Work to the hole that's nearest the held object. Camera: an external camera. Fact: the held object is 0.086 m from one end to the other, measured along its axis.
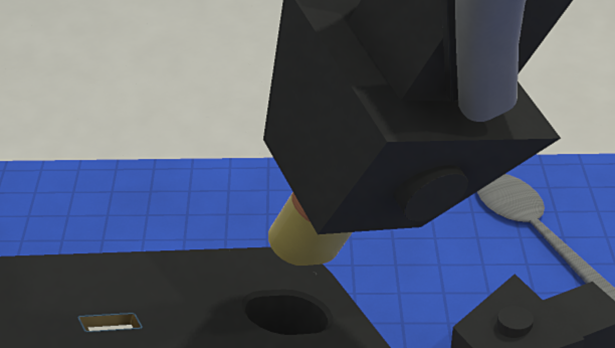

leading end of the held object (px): (301, 244)
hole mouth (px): (287, 311)
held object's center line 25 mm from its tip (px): (353, 166)
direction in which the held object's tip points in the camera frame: [-0.37, 0.66, 0.65]
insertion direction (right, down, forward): [-0.22, 0.84, 0.50]
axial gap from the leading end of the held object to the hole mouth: 15.0 mm
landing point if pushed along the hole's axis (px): (283, 300)
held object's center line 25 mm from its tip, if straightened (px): (333, 145)
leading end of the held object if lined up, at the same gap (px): (305, 255)
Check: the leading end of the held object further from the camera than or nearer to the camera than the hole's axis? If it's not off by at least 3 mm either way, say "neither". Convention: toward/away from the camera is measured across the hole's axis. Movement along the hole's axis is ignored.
further
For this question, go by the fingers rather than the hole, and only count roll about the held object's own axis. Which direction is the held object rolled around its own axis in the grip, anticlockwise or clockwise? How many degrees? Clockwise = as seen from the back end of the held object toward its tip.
0°
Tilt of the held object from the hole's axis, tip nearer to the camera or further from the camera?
further
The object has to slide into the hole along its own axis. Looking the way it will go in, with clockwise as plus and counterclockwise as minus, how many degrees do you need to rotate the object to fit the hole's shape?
+6°
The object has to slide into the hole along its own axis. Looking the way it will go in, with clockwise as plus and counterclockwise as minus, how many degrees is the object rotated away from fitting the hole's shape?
-6°
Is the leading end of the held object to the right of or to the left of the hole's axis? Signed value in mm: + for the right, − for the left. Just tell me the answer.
-1.7
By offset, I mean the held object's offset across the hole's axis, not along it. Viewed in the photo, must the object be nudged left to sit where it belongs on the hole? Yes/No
No
